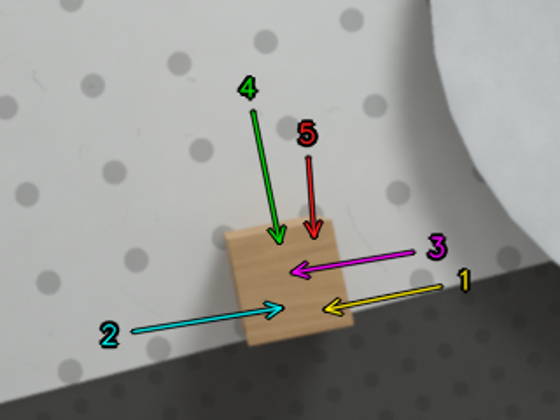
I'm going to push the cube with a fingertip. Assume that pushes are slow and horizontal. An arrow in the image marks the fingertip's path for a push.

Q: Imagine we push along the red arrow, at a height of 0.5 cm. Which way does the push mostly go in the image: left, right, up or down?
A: down

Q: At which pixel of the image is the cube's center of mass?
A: [284, 275]

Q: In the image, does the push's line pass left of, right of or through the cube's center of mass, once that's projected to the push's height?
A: Right of it

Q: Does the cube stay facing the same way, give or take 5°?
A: No
